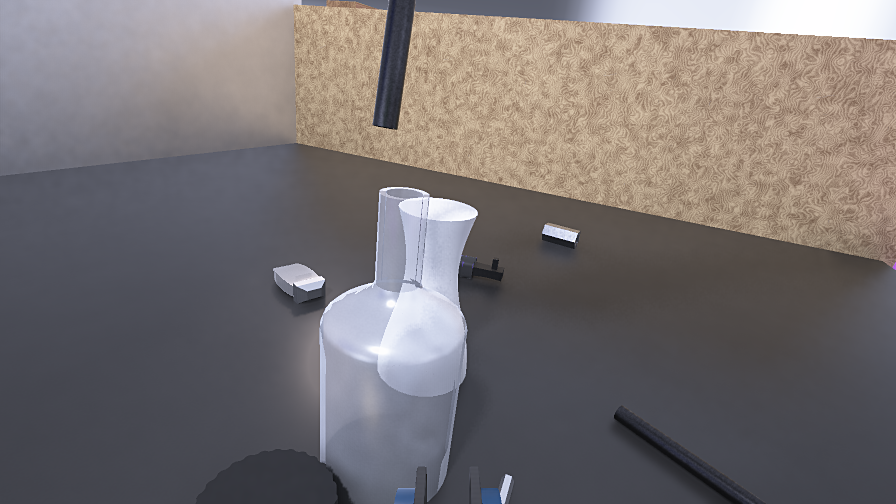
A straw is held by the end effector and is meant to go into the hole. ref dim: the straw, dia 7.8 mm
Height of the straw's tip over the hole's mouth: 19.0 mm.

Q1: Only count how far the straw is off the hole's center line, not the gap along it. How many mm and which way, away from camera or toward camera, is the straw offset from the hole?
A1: 4.3 mm away from the camera.

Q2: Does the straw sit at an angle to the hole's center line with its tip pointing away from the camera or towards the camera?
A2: towards

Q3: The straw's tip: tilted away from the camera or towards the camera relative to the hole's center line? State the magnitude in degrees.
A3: 9 degrees towards

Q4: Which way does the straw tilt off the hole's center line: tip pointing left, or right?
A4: left

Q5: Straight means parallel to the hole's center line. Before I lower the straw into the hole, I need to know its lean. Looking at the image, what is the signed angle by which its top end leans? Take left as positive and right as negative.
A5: -5°

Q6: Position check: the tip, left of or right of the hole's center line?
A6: left

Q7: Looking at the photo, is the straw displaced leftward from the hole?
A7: Yes
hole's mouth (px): x=404, y=193
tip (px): x=385, y=127
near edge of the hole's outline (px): x=404, y=198
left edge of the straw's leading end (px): x=372, y=125
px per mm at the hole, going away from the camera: 0.8
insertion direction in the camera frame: [-0.11, 0.92, 0.37]
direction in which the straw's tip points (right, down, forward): [-0.17, 0.96, 0.21]
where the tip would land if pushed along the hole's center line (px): x=381, y=188
